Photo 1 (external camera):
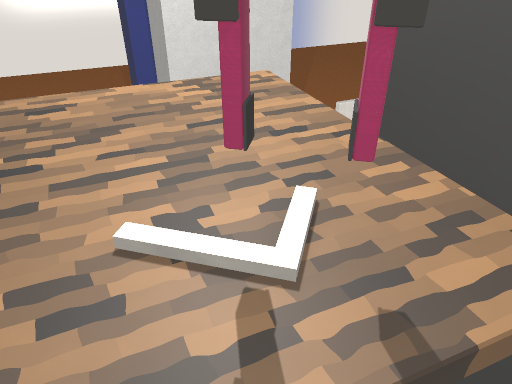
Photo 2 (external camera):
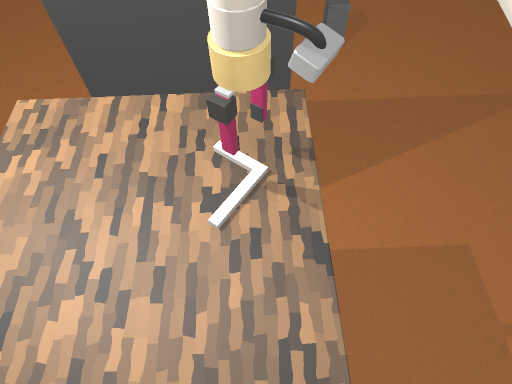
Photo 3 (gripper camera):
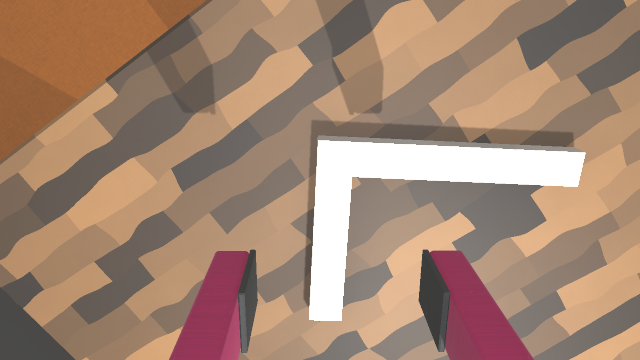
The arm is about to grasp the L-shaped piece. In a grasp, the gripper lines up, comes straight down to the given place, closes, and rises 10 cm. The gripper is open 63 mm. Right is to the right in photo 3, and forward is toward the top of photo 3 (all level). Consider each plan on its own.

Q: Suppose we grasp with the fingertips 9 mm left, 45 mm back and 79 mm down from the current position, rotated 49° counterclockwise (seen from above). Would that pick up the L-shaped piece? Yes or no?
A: No

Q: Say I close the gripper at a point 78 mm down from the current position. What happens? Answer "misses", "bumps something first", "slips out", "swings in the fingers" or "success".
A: success

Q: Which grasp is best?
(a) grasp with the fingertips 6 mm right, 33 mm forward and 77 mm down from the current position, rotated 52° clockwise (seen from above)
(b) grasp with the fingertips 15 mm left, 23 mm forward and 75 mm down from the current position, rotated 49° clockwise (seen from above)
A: (a)

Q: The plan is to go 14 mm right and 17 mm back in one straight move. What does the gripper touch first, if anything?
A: Nothing

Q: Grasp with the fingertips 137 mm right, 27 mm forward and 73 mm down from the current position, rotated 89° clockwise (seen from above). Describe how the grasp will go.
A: It's held firmly, and lifts cleanly.
